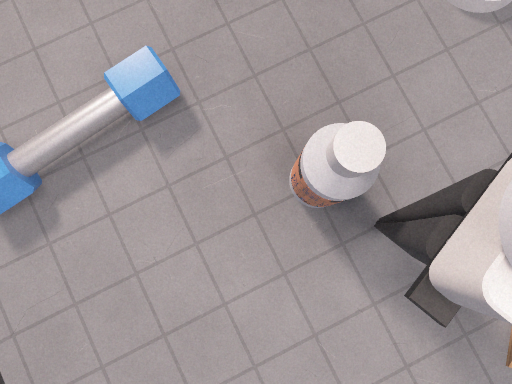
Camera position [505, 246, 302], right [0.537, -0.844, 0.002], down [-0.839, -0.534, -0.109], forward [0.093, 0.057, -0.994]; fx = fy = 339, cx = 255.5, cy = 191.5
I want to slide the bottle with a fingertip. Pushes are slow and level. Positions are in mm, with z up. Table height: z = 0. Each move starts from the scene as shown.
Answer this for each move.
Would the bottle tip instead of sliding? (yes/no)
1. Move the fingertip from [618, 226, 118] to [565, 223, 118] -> yes
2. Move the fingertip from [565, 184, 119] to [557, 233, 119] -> yes
